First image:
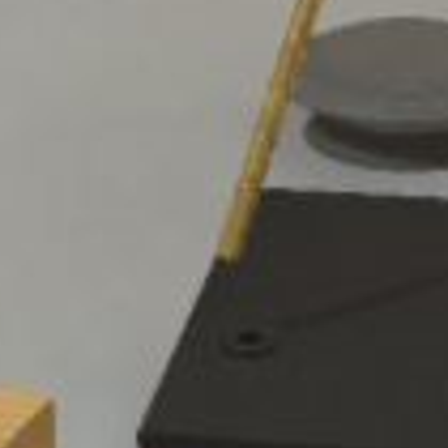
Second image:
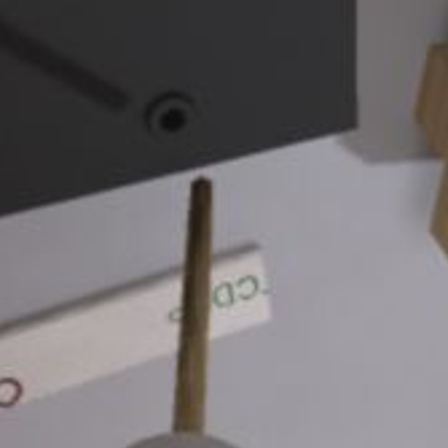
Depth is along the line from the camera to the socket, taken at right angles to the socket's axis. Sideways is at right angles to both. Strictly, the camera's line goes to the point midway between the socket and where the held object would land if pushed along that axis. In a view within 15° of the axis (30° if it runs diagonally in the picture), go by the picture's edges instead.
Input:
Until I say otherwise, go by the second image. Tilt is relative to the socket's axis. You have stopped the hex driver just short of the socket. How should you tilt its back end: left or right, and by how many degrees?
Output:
Right, 11°
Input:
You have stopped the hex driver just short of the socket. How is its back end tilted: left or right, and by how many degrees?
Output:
Left, 11°
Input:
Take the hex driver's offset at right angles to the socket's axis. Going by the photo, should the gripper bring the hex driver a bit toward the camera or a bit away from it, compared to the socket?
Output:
A bit toward the camera, 2.8 mm.
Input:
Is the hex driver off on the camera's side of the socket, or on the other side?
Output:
the other side
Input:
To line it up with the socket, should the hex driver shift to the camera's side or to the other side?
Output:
the camera's side
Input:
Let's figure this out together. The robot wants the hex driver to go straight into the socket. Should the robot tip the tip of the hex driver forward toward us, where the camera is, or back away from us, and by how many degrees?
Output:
Forward toward us, 22 degrees.
